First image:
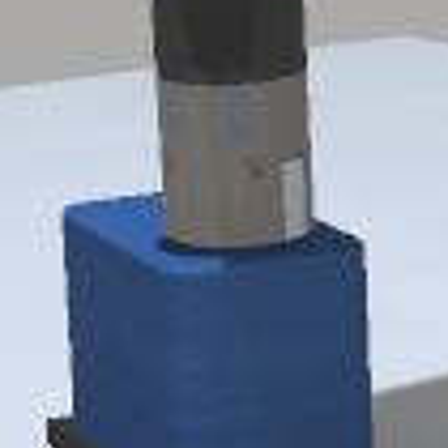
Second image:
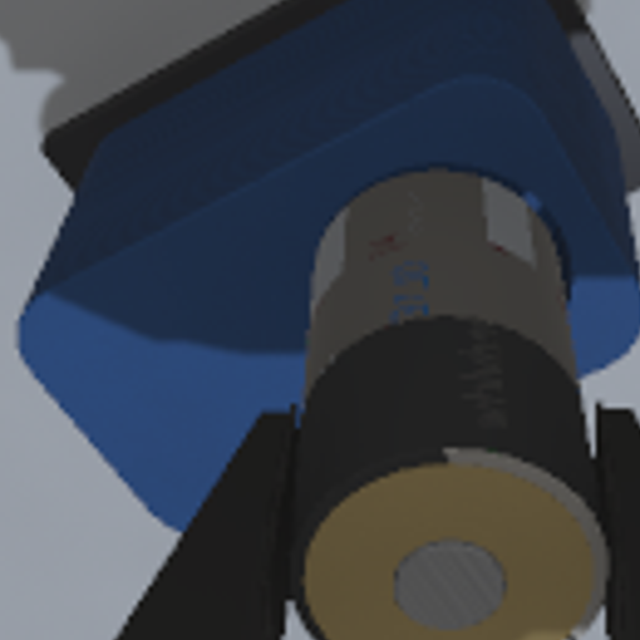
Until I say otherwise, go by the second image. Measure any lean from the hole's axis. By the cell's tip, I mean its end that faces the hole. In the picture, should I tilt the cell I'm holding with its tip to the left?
No
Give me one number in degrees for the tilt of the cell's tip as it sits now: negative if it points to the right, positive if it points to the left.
+2°
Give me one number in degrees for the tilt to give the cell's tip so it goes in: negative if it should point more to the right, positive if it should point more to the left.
-2°
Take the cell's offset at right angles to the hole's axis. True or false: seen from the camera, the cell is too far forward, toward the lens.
True
